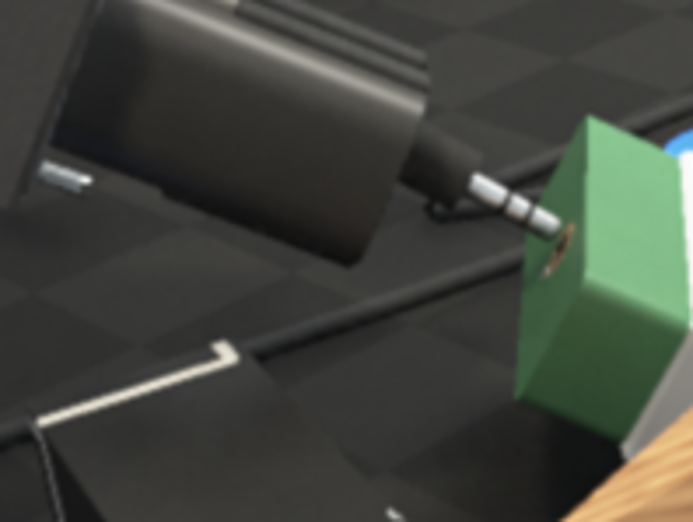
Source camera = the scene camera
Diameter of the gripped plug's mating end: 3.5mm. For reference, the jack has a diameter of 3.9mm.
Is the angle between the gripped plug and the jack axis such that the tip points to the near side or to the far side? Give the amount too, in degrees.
Hard to tell from this view: somewhere between 23° to the near side and 5° to the far side. I'd look again from closer, or from another side.
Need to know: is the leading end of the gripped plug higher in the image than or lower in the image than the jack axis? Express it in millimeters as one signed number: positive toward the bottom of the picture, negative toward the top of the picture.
-2
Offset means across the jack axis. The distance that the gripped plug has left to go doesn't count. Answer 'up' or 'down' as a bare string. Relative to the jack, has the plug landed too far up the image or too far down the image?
up
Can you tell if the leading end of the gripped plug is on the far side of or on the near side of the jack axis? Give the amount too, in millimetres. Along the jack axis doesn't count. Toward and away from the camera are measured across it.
Hard to tell from this view: probably between 5 mm to the near side and 6 mm to the far side. I'd look again from closer, or from another side.
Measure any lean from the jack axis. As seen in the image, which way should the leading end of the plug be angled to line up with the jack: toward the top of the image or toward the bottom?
top
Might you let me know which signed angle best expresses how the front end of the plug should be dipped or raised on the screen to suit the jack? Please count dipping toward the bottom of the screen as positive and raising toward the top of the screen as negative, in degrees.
-5°
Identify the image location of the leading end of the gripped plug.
(556, 232)
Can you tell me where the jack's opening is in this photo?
(561, 247)
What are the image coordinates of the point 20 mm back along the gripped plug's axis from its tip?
(426, 160)
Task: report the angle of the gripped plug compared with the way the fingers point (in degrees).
7°
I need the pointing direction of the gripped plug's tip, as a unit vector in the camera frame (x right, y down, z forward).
[0.84, 0.48, 0.26]
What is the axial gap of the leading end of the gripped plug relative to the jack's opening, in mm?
1 mm
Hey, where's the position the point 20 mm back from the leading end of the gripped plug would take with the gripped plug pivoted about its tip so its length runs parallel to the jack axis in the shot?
(419, 172)
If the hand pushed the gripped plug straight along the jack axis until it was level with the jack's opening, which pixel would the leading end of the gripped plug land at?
(564, 236)
